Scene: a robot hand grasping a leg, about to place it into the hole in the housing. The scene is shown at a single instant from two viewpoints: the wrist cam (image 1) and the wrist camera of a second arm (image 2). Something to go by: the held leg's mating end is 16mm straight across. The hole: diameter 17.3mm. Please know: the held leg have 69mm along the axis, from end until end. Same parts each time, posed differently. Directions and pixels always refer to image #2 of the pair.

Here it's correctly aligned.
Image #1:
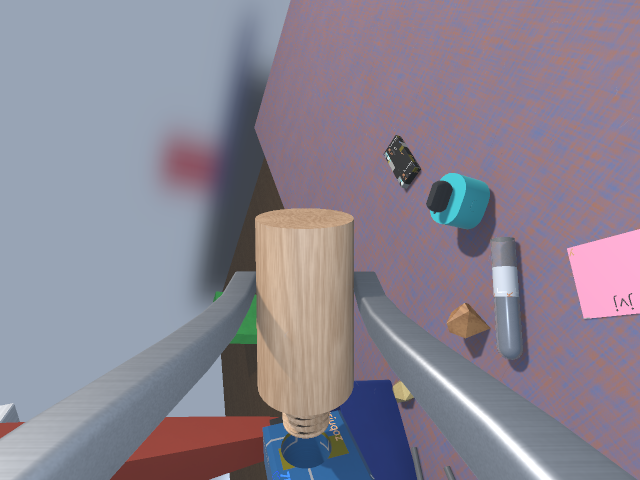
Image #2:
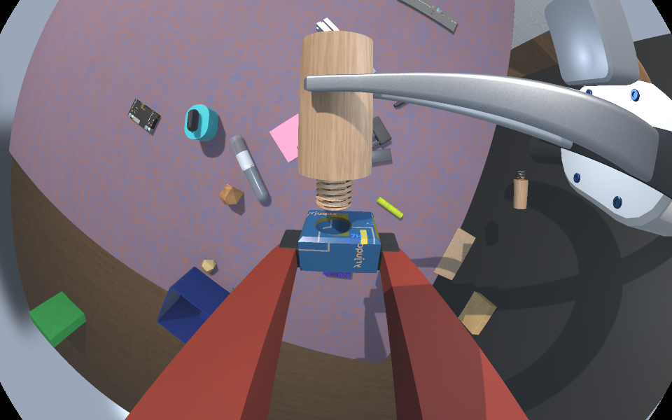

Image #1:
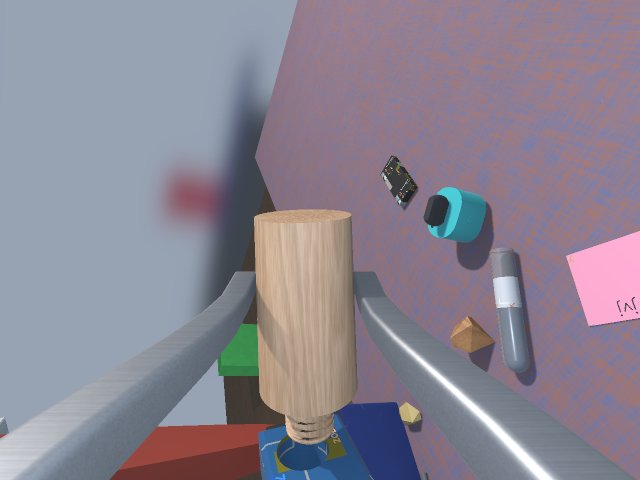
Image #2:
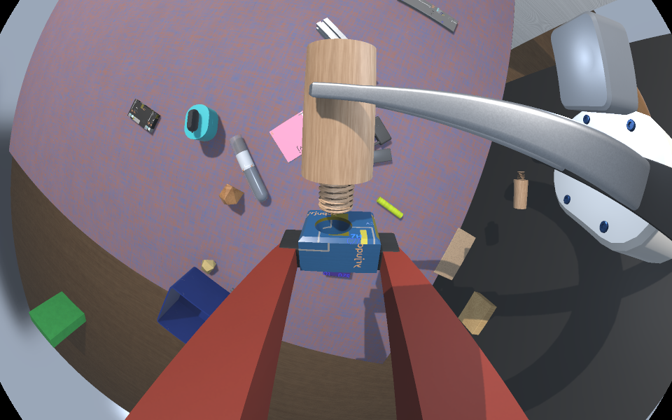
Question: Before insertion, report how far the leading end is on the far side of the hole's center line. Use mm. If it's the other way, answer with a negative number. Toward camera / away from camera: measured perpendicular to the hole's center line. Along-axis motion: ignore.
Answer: 2.4
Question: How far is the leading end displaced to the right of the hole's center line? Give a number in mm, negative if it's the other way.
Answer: 0.9
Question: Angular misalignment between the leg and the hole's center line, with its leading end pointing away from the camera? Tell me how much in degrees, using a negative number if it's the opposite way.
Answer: 0
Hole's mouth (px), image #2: (333, 225)
